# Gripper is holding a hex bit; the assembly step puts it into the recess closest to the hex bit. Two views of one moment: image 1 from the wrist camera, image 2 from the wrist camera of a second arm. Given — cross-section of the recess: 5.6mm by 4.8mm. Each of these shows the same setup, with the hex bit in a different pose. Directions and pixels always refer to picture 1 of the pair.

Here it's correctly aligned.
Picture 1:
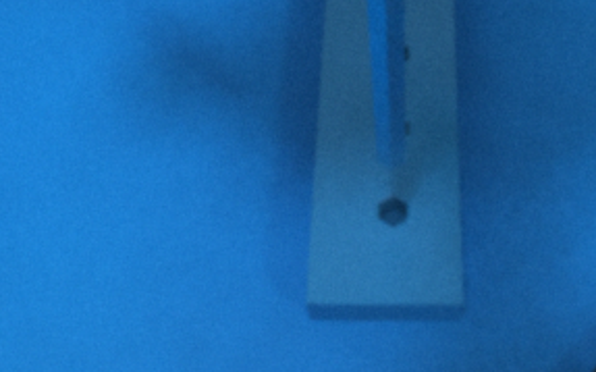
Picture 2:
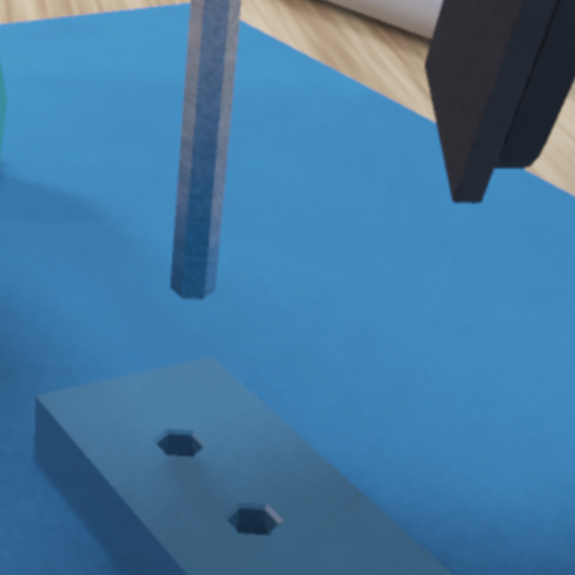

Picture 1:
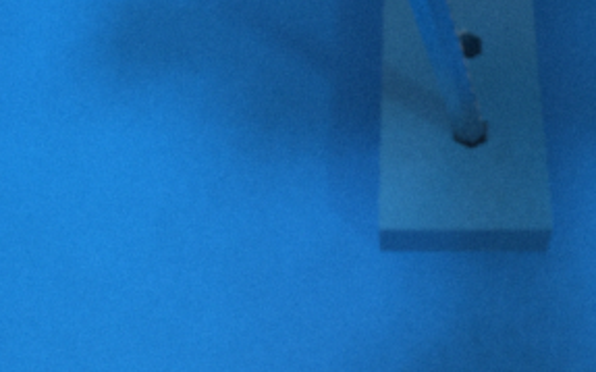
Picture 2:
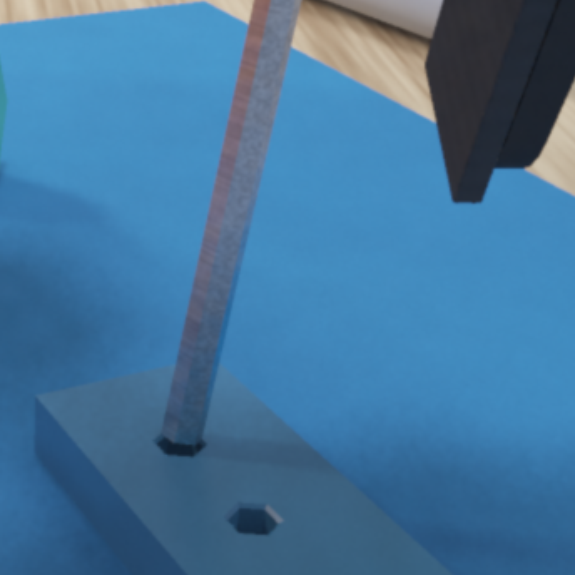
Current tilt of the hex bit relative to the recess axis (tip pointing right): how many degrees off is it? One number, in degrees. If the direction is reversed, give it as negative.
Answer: 10.2
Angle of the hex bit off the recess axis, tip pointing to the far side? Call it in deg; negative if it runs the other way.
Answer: 5.4
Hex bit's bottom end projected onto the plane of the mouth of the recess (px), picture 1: [469, 131]
